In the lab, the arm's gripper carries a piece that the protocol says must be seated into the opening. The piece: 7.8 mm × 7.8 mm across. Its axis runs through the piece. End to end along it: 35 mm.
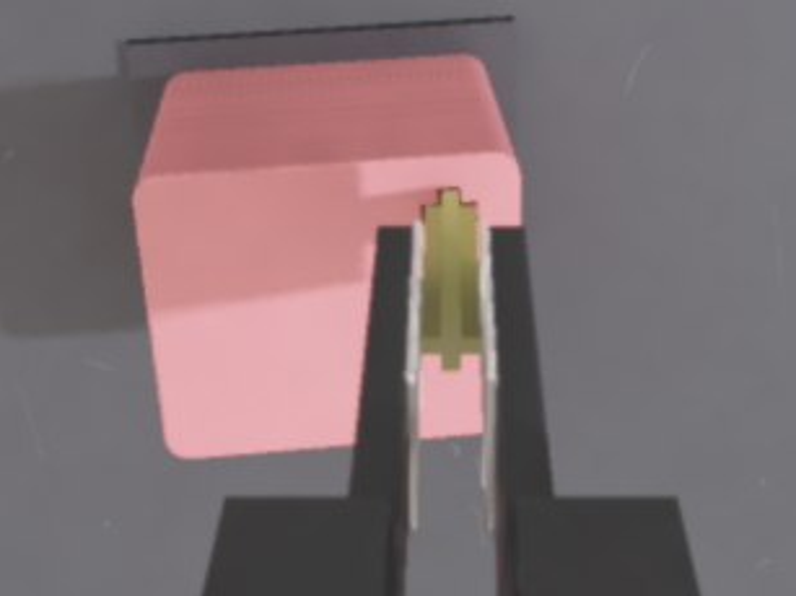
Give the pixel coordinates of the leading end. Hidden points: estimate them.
[451, 213]

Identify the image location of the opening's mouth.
[449, 213]

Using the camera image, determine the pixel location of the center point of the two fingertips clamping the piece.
[451, 287]

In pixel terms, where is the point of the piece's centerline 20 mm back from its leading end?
[451, 283]

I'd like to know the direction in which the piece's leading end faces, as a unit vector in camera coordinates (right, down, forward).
[0.00, -0.38, 0.93]

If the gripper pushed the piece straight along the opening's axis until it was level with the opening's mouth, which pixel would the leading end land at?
[449, 207]

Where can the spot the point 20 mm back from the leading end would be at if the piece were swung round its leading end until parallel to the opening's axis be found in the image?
[465, 279]

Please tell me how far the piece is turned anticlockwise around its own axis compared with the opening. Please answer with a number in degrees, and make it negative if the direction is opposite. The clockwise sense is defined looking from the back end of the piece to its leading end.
-2

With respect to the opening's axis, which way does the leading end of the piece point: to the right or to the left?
right
